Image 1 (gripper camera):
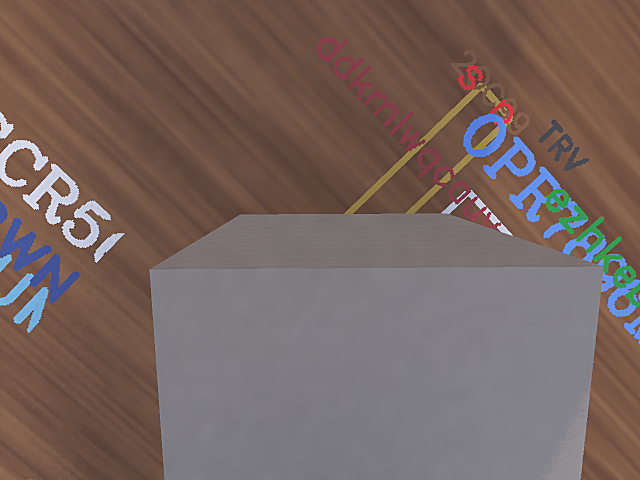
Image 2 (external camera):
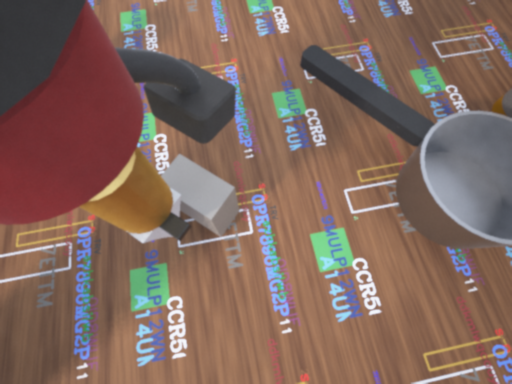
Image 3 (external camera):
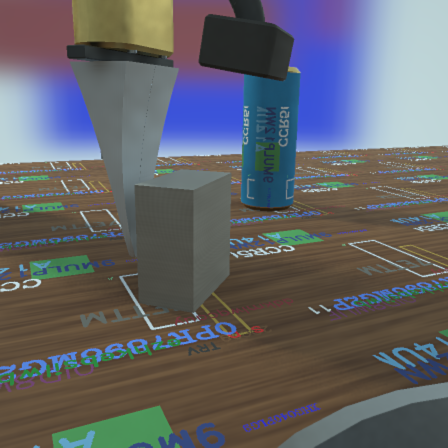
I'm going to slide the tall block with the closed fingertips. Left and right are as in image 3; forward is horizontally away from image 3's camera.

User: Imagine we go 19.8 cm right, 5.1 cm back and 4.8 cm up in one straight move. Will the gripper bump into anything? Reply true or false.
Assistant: true
